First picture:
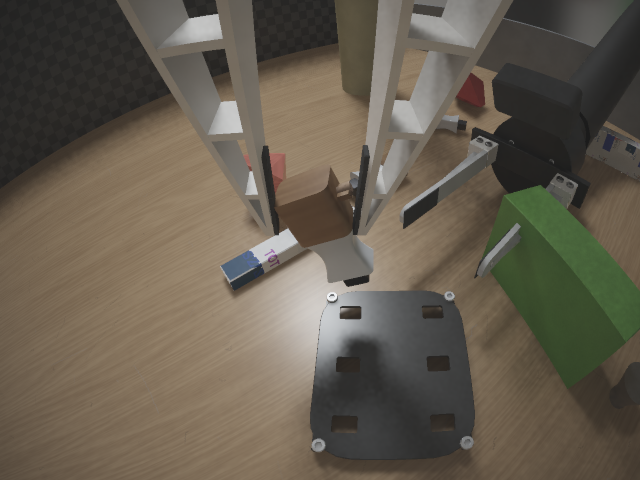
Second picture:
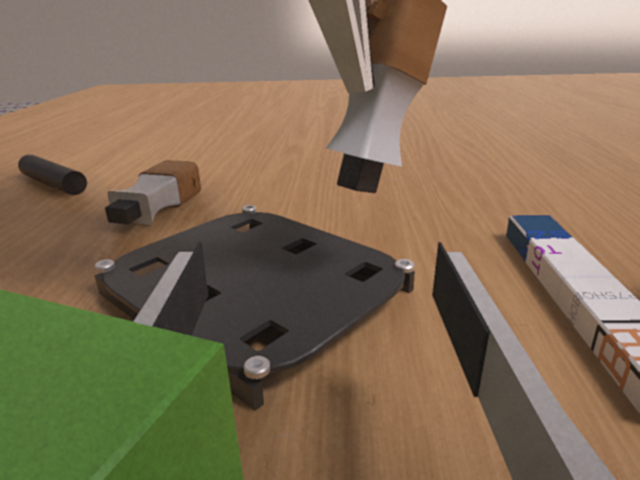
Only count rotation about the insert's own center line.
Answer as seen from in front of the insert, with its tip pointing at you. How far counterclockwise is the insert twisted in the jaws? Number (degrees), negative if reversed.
+7.7
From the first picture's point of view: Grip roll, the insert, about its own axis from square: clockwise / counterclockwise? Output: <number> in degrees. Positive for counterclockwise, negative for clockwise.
-7.7
